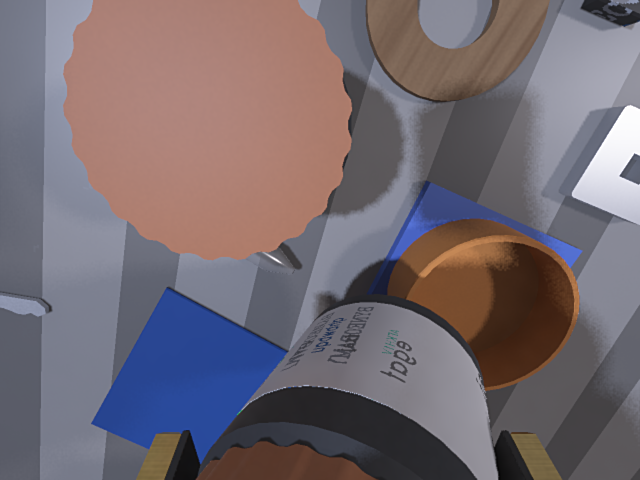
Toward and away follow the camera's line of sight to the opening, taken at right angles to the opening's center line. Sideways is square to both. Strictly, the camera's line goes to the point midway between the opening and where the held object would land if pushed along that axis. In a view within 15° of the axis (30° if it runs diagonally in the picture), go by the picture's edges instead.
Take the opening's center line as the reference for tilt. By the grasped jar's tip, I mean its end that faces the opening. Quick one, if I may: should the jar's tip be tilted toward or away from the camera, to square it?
Toward
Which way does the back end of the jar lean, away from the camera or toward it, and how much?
Toward the camera, 14 degrees.
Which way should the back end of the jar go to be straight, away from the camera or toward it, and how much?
Away from the camera, 14 degrees.
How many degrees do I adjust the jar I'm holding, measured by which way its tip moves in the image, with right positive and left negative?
-16°
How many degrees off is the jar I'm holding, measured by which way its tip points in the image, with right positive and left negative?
16°
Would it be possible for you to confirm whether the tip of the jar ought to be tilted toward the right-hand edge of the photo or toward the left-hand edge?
It ought to be tilted toward the left-hand edge.
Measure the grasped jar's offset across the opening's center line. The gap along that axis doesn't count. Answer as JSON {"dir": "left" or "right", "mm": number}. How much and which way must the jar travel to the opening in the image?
{"dir": "right", "mm": 33.1}
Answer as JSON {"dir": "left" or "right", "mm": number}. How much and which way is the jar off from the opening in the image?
{"dir": "left", "mm": 33.1}
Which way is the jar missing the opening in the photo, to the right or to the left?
It's missing it to the left.
